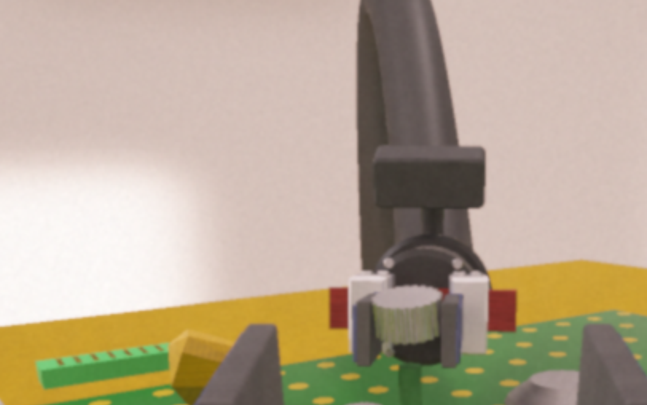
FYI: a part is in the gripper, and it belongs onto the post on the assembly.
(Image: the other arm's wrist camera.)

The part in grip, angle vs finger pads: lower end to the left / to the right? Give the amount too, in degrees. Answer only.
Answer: 4° right

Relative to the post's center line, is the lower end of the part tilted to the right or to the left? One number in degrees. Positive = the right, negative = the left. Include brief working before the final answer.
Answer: Lower end at [409, 330]
10 mm back along its center line: [407, 306]
If it were straight, that would be at [408, 305]
The difference has a component of 1.4 px to the left
At about 2.61 px/mm, that's 1.4 / 2.61 = 0.5 mm
Its tail end leans asin(0.5 / 10) = 3° that way, so its lower end points to the right
So: 3

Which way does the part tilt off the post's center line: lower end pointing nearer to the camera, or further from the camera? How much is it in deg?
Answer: 9° further
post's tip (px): [409, 366]
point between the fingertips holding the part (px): [406, 334]
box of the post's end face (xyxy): [398, 363, 421, 369]
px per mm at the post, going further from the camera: 0.7
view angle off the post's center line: 75°
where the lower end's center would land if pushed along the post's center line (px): [410, 364]
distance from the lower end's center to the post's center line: 2.0 mm
